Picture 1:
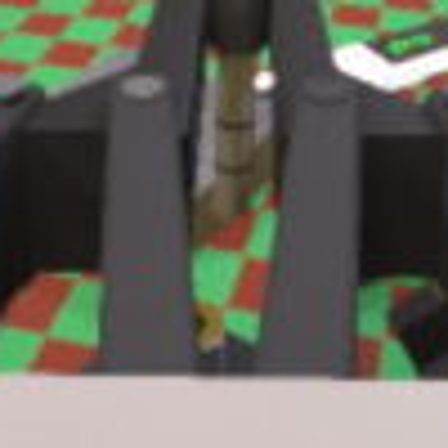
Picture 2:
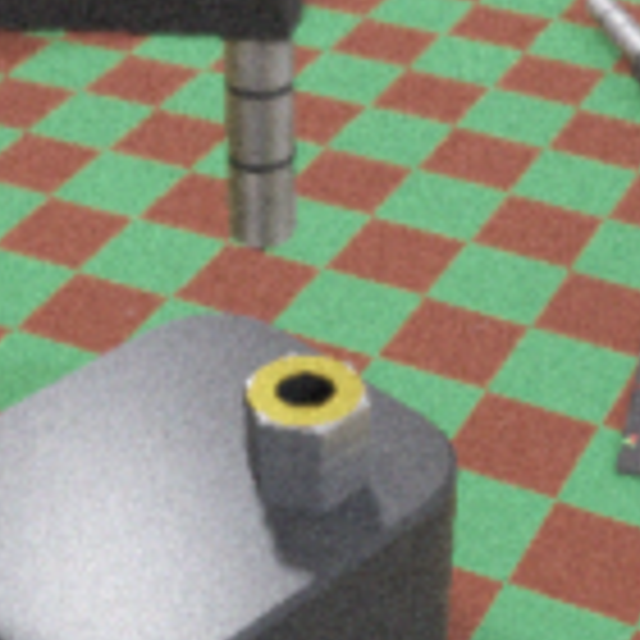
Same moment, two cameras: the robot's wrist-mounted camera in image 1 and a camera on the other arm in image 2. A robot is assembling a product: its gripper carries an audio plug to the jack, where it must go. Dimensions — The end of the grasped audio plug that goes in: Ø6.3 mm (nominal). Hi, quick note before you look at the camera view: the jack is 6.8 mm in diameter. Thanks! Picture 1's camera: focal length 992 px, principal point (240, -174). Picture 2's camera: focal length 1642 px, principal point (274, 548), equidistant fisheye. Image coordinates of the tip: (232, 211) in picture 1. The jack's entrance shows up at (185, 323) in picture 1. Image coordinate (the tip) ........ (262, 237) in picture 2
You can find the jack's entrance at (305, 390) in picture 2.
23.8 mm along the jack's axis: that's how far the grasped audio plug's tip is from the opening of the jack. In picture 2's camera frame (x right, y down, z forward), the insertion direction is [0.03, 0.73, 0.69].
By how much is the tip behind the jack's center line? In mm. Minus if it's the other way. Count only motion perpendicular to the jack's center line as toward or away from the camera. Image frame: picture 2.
-7
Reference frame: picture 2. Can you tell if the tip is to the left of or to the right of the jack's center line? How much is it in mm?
4 mm left
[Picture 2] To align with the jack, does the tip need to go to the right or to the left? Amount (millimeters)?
4 mm right
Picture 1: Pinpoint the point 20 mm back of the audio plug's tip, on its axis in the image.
(235, 99)
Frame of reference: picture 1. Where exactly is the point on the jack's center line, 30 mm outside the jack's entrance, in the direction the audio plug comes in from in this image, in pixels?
(184, 170)
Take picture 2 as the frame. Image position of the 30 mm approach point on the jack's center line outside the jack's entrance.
(300, 142)
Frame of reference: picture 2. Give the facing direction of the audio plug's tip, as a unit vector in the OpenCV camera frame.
[0.01, 0.71, 0.71]
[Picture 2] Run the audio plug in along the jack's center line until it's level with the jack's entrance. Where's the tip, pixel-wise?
(269, 432)
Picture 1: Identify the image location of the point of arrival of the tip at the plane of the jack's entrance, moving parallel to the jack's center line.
(231, 332)
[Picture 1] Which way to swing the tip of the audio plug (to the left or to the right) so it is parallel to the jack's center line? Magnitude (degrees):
1° right
